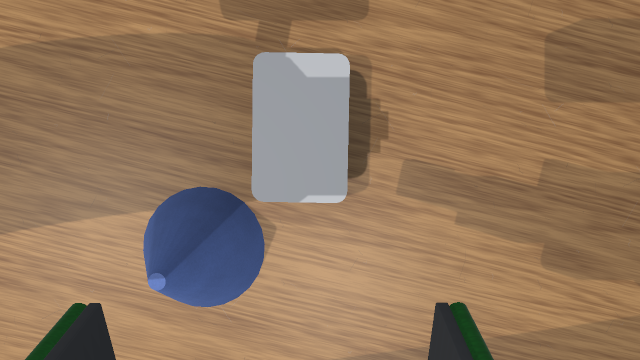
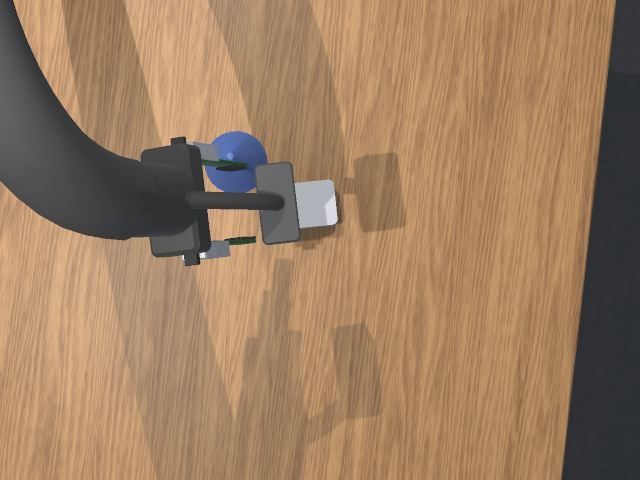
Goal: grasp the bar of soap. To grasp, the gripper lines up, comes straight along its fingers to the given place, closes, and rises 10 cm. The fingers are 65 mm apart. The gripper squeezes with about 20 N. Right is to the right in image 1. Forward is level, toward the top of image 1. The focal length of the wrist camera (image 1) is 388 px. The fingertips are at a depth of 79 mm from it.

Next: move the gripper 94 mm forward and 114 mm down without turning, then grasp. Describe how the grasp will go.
The fingers miss it, and close on air.

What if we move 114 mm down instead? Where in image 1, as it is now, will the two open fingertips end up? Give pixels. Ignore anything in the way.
(234, 234) and (364, 234)
